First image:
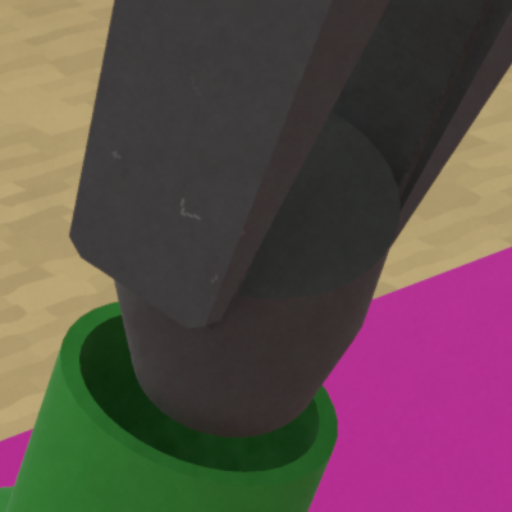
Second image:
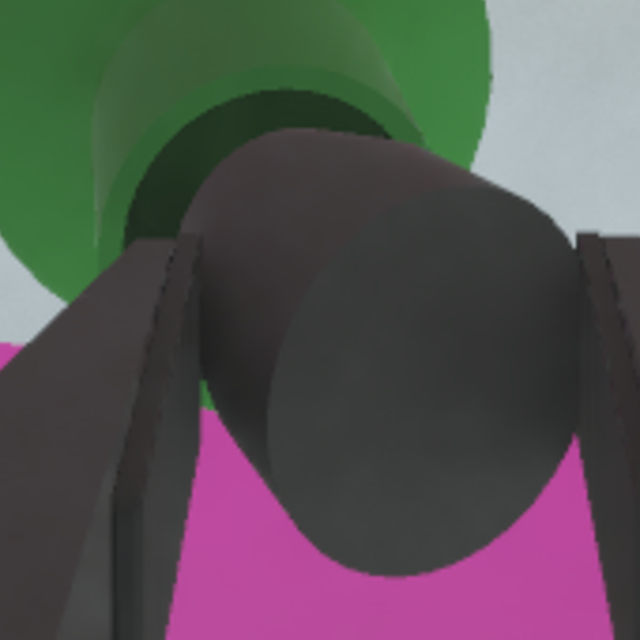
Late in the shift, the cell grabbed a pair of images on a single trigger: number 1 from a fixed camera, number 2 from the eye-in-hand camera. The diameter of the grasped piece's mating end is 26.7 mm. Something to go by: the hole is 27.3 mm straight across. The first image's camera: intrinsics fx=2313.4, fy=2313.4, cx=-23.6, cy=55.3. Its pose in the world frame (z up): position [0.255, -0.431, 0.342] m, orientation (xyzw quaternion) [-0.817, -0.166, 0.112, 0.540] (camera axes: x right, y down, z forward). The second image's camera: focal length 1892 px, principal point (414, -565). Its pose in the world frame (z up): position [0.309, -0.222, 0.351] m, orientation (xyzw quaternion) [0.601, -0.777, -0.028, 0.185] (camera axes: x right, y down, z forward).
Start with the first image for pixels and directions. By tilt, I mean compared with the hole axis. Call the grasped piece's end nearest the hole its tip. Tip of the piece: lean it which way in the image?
Left
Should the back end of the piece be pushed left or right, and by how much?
Right, 6°
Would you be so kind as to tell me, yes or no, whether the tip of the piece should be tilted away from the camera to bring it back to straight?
No
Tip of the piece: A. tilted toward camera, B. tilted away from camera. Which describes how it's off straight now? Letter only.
B
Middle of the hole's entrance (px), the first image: (199, 387)
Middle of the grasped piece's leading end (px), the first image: (225, 361)
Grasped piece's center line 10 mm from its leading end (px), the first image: (236, 301)
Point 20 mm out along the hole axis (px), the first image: (254, 240)
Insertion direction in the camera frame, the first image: [-0.24, 0.85, 0.48]
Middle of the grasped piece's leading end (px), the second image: (282, 245)
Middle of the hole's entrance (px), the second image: (276, 241)
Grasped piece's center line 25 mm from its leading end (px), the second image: (423, 365)
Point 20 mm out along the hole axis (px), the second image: (305, 348)
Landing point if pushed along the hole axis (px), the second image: (275, 222)
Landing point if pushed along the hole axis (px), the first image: (212, 396)
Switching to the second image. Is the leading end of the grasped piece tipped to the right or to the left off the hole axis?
Left
